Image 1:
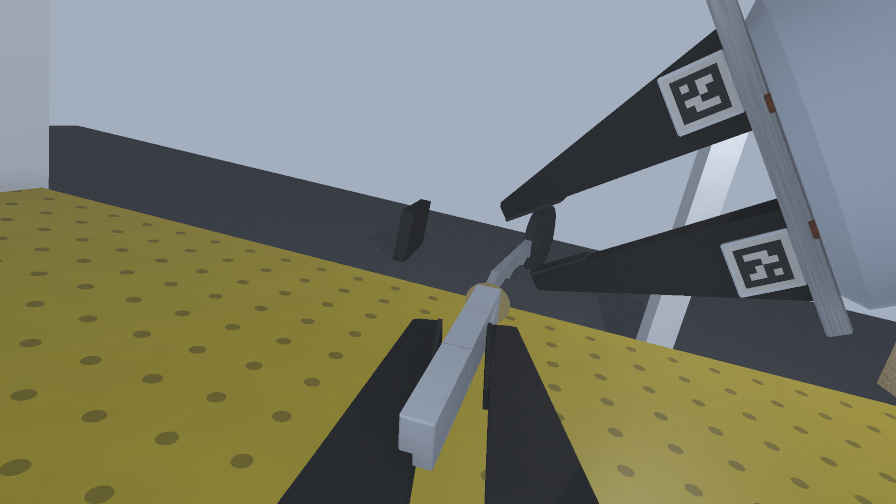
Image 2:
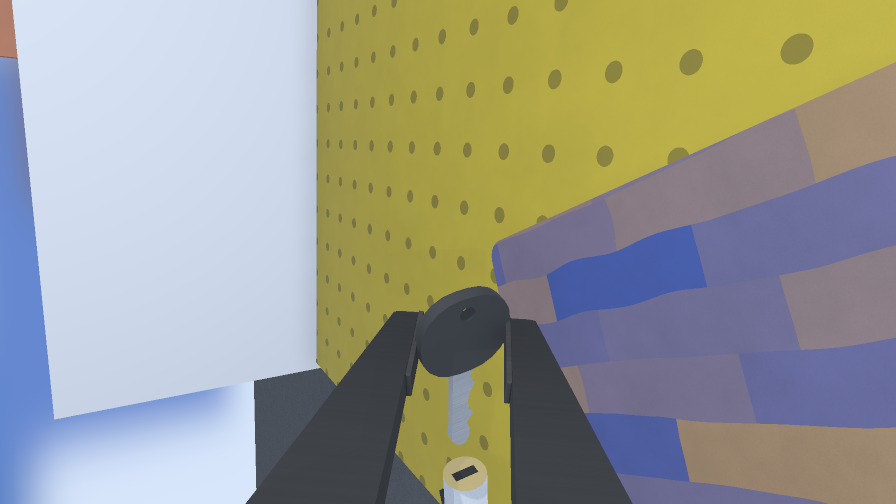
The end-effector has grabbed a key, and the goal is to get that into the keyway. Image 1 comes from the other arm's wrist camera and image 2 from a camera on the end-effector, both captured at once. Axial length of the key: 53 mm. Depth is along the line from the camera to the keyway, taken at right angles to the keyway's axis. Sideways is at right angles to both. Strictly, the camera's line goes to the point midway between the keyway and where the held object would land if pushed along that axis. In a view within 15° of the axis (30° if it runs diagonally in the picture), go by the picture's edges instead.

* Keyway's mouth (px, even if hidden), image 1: [487, 303]
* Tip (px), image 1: [490, 285]
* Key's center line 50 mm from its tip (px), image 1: [548, 229]
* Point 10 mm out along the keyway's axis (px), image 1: [495, 288]
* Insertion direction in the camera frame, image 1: [-0.29, 0.35, -0.89]
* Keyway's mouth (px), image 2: [464, 473]
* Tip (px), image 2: [460, 440]
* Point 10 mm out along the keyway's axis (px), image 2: [463, 445]
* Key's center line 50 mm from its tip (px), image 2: [464, 302]
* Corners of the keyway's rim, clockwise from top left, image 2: [451, 474], [473, 464], [478, 471], [456, 481]
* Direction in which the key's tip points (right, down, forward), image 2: [-0.01, 0.83, 0.55]
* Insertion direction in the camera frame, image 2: [0.04, 0.93, 0.36]
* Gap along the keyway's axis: 10.4 mm
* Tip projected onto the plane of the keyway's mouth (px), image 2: [461, 469]
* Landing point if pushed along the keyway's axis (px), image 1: [481, 301]
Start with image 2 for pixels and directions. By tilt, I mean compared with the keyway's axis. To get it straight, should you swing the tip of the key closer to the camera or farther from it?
closer
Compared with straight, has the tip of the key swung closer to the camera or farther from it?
farther
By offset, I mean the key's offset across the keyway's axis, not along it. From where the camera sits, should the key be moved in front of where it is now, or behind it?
in front
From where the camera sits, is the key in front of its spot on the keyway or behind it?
behind
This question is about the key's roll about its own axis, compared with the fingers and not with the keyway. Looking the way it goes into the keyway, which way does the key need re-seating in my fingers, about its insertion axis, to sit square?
Clockwise
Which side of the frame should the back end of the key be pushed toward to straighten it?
Left
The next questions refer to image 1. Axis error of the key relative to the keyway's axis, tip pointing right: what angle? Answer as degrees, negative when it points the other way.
-10
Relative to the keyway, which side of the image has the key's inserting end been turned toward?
Left
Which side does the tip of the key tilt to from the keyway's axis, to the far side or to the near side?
Far side
